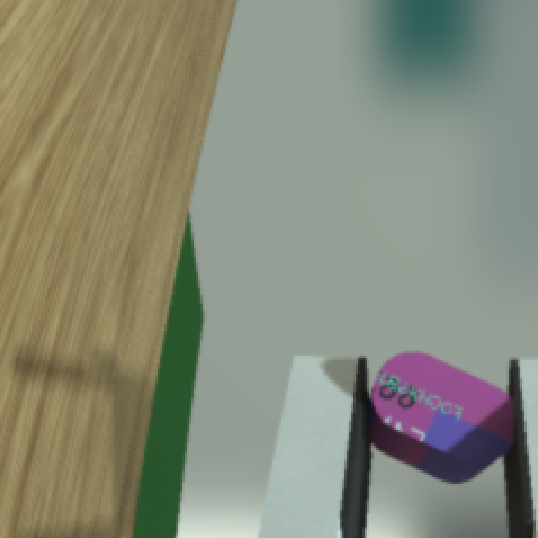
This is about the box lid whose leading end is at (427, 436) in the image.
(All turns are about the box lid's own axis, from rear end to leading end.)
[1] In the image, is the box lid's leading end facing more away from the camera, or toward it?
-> Away
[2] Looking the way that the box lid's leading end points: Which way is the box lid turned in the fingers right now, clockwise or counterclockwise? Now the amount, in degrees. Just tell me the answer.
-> Clockwise, 24°
